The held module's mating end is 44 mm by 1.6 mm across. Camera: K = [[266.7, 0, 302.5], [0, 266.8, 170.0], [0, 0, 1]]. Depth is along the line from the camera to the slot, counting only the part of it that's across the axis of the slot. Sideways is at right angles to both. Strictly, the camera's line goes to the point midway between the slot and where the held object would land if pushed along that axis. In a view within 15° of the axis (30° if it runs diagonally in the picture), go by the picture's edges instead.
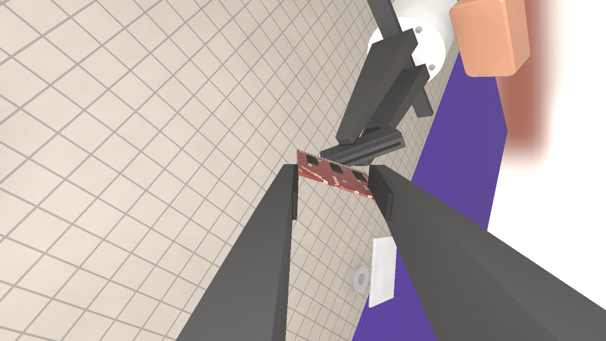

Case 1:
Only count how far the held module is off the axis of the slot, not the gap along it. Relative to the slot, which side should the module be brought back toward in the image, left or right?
Right

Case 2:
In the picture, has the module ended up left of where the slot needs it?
Yes

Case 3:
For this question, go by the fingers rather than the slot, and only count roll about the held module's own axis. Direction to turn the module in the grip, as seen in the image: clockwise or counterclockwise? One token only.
counterclockwise

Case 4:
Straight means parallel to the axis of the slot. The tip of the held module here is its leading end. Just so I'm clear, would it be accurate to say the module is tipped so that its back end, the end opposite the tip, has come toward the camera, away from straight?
Yes

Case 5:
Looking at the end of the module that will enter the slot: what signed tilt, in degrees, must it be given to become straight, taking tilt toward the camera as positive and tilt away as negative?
2.2°

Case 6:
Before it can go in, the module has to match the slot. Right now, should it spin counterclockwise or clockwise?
counterclockwise

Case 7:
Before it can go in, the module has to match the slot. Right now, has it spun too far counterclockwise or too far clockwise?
clockwise

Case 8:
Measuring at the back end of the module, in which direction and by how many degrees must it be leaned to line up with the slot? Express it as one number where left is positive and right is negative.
+3.6°

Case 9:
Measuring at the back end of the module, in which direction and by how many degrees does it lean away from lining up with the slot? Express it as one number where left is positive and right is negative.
-3.6°
